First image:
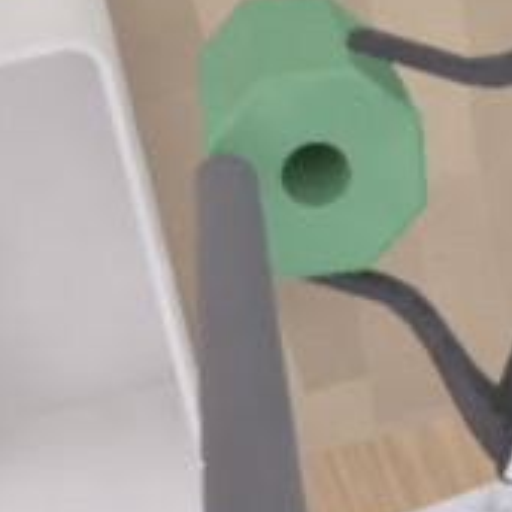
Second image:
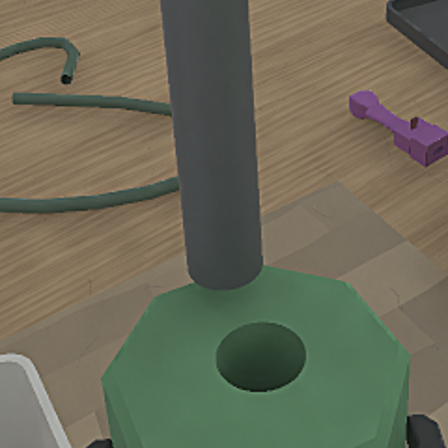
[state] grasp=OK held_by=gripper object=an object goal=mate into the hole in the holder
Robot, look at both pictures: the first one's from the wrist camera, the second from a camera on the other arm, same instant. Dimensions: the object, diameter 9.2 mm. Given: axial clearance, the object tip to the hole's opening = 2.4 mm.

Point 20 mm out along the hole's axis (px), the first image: (333, 236)
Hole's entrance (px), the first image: (315, 174)
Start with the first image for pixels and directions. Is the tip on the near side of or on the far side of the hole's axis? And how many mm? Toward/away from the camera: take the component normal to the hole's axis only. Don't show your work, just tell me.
Near side, 3 mm
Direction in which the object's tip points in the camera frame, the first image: [-0.08, -0.30, 0.95]
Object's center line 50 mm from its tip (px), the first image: (242, 374)
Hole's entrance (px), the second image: (260, 355)
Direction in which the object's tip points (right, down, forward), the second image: [0.04, 0.91, 0.41]
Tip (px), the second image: (225, 264)
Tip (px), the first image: (224, 183)
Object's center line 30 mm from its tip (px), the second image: (207, 40)
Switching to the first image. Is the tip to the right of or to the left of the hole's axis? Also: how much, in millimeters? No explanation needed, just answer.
Left, 13 mm
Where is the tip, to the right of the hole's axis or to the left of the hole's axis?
Left
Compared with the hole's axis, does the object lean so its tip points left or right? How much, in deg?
Right, 1°
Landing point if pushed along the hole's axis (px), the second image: (226, 280)
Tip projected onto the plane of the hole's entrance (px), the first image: (224, 176)
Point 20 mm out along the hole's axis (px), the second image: (252, 205)
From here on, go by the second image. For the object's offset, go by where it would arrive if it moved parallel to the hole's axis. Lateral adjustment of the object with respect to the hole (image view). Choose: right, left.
Right
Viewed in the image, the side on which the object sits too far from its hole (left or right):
Left
